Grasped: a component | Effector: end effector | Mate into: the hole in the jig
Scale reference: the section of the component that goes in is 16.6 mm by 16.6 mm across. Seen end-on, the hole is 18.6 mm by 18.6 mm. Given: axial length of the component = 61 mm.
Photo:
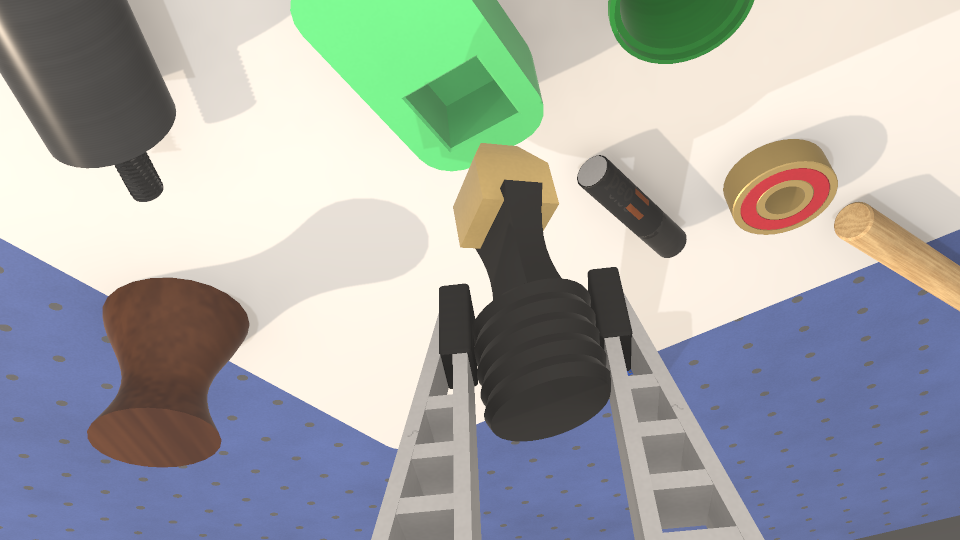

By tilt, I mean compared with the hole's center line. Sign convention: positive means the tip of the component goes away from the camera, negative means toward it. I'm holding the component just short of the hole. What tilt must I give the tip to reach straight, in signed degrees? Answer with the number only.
6
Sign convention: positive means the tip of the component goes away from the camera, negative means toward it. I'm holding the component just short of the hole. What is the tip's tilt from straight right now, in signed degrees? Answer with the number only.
-6
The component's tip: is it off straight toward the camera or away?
Toward, by 6°.
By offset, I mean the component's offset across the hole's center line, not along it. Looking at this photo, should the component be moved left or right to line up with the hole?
It should be moved left.
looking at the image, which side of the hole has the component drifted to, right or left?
right
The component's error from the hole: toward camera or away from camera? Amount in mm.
Away from camera, 6.8 mm.
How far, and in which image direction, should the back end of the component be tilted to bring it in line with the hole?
3° to the left
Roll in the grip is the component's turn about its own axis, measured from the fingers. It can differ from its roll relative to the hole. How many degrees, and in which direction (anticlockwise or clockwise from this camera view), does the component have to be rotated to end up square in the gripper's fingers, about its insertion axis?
24°, anticlockwise
